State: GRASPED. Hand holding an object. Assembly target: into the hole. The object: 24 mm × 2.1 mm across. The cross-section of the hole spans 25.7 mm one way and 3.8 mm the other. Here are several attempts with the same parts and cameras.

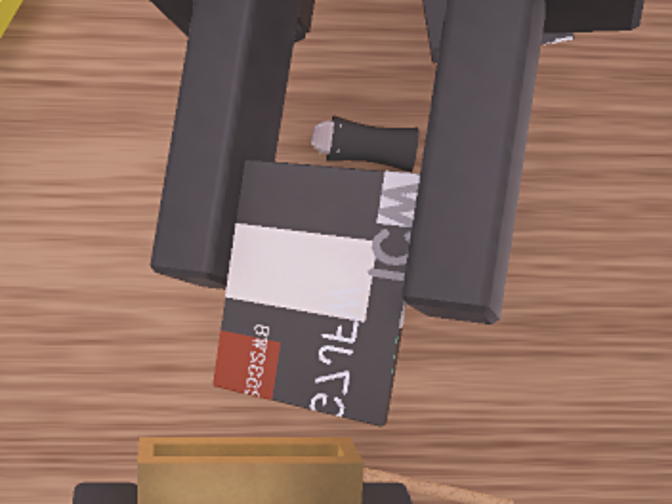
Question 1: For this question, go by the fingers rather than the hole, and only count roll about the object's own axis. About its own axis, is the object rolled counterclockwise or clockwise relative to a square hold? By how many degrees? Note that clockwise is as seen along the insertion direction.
0°

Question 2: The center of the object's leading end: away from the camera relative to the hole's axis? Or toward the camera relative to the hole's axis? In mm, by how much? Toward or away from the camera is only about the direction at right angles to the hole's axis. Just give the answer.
2 mm away

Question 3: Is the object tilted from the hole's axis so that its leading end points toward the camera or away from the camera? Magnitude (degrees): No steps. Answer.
10° toward

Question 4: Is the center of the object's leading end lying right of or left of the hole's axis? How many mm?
6 mm right

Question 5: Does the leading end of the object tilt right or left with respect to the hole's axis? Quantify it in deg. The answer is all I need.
6° left
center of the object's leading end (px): (295, 404)
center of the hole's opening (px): (247, 449)
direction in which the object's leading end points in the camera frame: [-0.14, 0.99, 0.10]

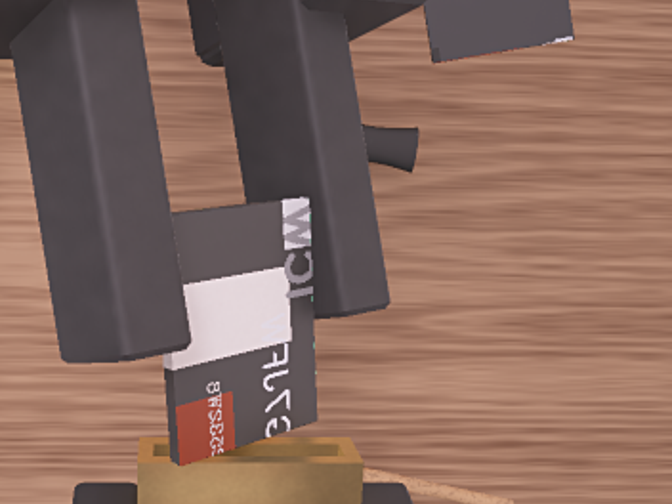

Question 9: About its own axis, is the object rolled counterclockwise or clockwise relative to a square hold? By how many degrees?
0°

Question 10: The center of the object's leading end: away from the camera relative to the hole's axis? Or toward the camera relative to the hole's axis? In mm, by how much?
0 mm

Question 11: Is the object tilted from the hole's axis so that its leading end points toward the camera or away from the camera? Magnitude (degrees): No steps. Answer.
4° toward

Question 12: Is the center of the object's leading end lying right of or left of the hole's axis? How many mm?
0 mm

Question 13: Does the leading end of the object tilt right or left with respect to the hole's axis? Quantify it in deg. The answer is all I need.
5° right
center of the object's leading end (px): (248, 441)
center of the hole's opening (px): (247, 449)
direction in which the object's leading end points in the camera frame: [0.07, 0.98, 0.18]

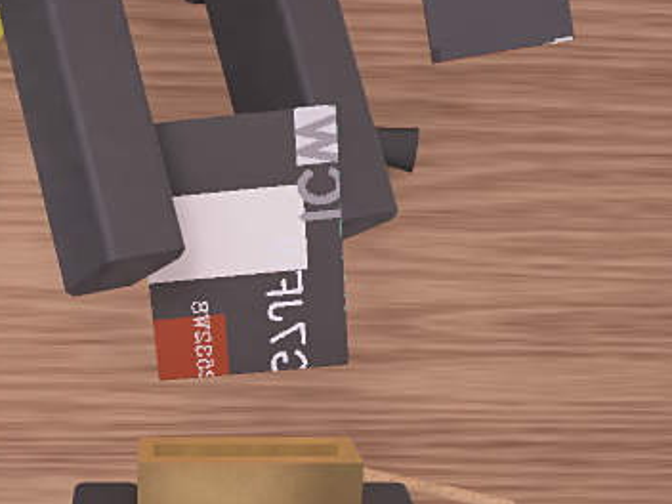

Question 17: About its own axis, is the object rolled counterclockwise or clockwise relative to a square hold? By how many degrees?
28° clockwise

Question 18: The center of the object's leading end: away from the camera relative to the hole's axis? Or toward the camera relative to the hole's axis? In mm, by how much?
3 mm toward

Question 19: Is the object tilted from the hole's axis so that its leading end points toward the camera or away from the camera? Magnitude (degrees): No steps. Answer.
2° toward

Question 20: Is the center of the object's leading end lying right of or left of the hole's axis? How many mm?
0 mm

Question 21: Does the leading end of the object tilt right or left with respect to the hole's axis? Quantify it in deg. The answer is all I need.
6° right
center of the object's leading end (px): (252, 370)
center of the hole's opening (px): (247, 449)
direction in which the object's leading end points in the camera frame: [0.10, 0.97, 0.21]

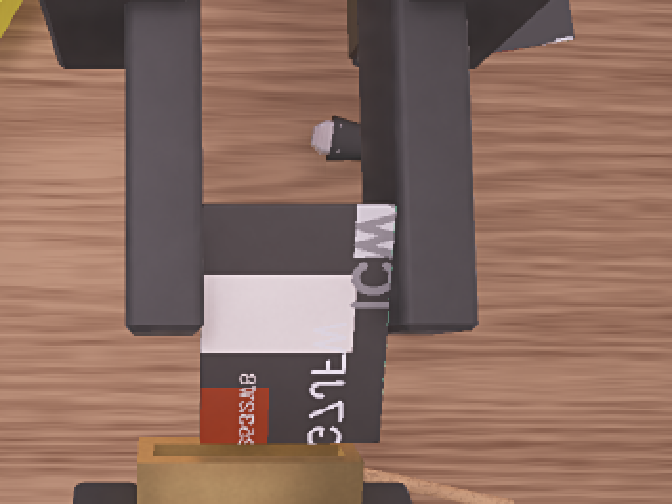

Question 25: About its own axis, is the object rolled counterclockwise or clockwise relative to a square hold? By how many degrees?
0°

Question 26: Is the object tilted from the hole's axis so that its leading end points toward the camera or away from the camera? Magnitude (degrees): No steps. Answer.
1° toward

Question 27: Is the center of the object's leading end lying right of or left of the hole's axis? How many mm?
5 mm right

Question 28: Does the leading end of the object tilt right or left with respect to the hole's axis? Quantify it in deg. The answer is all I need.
0°
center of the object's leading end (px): (288, 440)
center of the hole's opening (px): (247, 449)
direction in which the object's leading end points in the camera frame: [0.00, 0.97, 0.24]

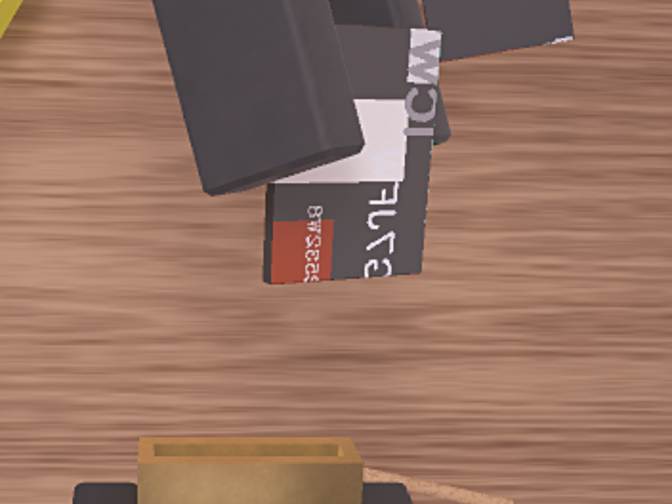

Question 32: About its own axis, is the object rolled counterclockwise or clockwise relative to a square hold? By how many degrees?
30° clockwise

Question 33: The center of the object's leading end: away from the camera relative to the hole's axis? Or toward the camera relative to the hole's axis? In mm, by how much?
6 mm away

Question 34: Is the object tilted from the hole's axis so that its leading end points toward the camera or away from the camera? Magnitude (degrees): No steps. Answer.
2° toward

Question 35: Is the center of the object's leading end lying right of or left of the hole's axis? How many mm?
12 mm right

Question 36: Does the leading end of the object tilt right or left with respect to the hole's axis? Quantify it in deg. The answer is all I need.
0°
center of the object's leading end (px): (344, 277)
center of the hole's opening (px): (247, 449)
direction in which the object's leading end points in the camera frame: [-0.01, 0.98, 0.21]

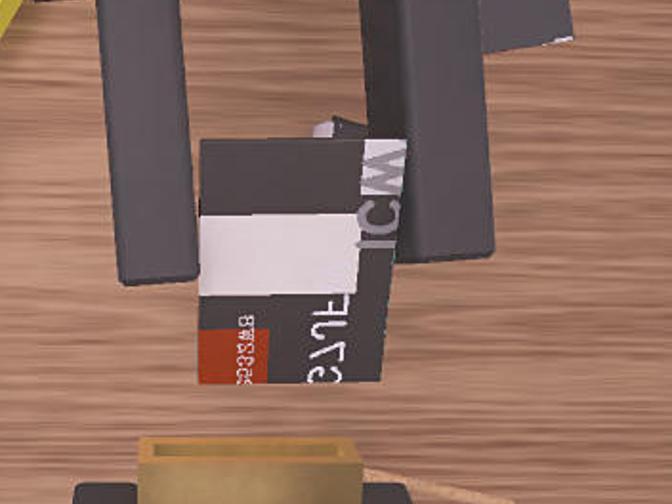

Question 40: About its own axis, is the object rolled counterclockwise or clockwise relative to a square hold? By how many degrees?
0°

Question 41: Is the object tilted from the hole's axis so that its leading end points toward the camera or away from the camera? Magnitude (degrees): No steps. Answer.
8° away

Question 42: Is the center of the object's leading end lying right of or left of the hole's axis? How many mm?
5 mm right

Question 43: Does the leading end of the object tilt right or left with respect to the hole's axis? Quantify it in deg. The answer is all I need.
1° left
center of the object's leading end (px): (288, 380)
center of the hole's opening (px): (247, 449)
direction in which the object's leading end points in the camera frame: [0.01, 0.92, 0.38]

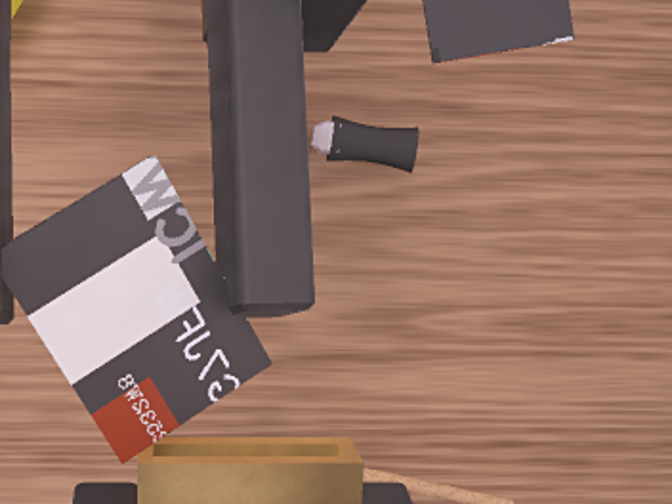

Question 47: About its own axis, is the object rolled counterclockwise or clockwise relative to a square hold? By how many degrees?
10° counterclockwise

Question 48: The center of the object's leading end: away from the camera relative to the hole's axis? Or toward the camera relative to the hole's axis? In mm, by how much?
1 mm toward

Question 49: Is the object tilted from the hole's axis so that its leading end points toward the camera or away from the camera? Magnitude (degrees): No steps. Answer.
4° away

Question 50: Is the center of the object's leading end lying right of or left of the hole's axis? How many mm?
7 mm left

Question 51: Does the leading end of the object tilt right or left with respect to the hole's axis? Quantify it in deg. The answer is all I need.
29° right
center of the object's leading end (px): (196, 411)
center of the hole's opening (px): (247, 449)
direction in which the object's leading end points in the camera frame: [0.49, 0.84, 0.23]
